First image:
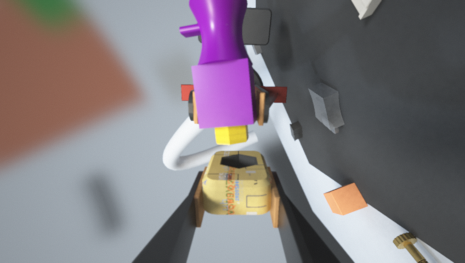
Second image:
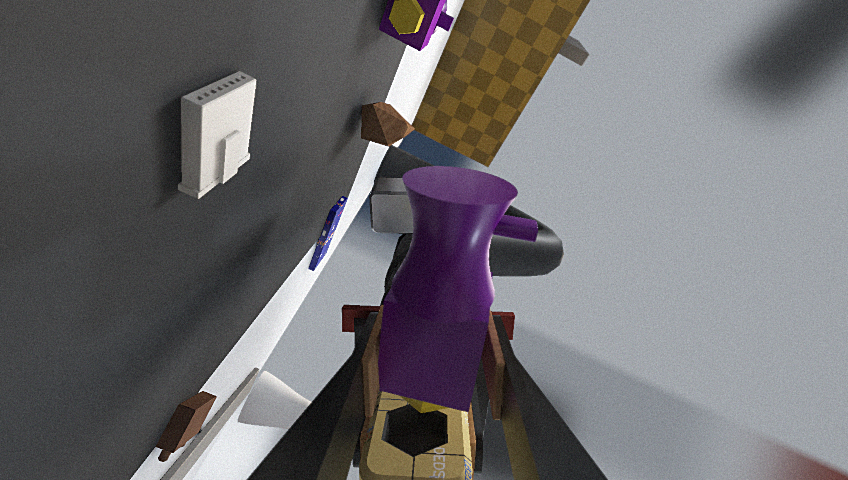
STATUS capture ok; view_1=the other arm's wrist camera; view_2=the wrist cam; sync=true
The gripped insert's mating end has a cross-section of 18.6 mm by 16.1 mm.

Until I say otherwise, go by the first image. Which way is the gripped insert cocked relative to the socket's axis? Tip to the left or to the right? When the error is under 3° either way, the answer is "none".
Right
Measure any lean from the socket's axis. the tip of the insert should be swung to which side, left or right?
left
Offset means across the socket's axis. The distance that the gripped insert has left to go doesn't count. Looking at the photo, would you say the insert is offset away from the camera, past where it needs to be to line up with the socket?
No
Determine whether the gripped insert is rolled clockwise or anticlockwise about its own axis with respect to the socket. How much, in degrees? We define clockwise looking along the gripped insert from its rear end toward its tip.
Clockwise, 8.6°
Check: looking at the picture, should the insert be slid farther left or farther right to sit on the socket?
Farther right
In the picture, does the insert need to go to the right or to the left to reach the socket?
It needs to go to the right.
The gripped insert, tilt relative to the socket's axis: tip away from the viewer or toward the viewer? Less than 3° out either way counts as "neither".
Toward
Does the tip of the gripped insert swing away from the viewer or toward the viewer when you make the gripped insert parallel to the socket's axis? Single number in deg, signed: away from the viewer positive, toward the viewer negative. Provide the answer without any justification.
5.5
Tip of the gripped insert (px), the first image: (233, 141)
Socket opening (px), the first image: (238, 160)
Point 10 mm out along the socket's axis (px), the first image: (238, 143)
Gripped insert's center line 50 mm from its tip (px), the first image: (223, 44)
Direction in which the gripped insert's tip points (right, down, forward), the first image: [0.10, 0.99, 0.14]
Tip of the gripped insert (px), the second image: (426, 391)
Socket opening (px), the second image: (415, 426)
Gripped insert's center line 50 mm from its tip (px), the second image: (449, 248)
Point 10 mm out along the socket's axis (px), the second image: (416, 400)
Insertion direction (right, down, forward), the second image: [-0.03, 0.95, 0.31]
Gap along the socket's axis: 11.8 mm
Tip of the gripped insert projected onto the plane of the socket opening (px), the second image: (425, 421)
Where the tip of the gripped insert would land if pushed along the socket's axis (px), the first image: (233, 162)
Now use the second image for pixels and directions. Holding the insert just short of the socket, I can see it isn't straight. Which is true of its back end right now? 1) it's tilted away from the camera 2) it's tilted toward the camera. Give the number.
2
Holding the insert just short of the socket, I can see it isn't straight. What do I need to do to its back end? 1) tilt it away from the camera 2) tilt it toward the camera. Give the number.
1
